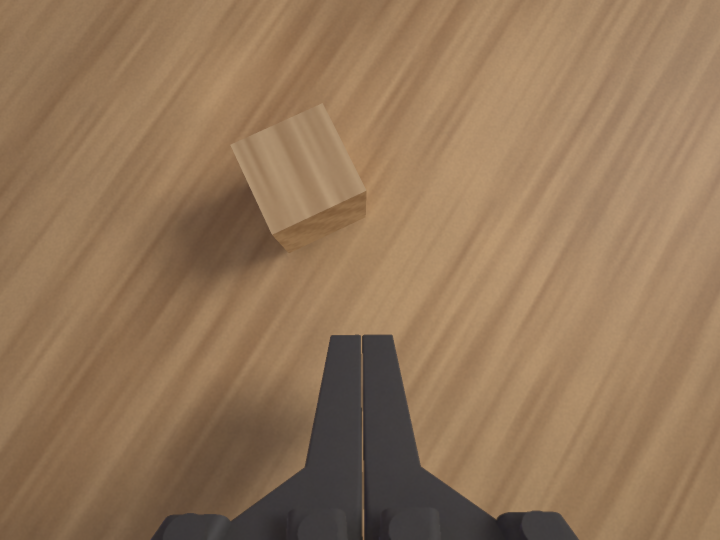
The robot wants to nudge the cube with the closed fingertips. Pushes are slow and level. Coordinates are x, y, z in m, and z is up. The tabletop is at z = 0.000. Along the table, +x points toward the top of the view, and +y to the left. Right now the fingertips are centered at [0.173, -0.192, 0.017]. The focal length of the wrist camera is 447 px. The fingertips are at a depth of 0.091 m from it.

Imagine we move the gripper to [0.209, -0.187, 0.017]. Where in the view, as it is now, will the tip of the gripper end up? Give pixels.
[338, 195]

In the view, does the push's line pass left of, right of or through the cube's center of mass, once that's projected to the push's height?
Right of it

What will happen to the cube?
It slides, and turns counterclockwise by about 15° (seen from above).
